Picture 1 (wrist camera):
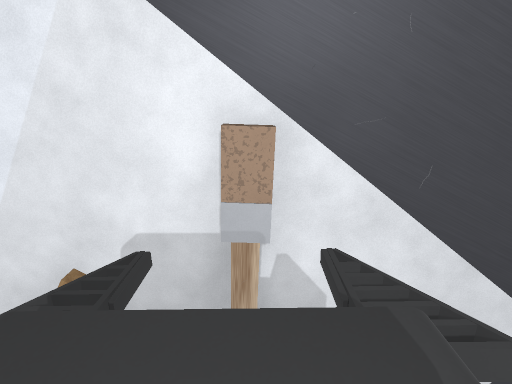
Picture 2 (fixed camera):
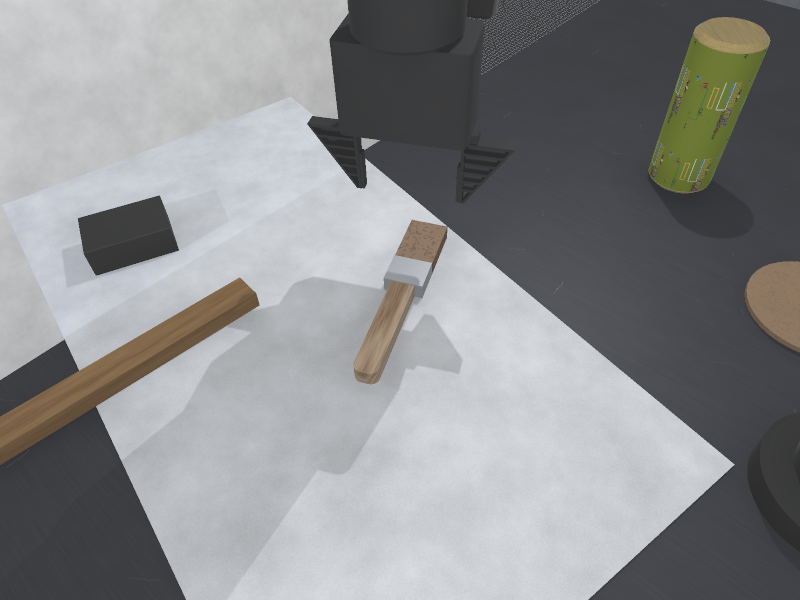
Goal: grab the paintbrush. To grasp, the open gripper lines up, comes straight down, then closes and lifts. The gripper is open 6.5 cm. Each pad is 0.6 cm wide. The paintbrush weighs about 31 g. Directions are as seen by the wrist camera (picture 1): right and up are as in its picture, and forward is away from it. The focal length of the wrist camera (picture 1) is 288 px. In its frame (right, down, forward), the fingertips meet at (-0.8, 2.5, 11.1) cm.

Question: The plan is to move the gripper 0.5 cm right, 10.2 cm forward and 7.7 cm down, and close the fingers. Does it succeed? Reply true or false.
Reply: true
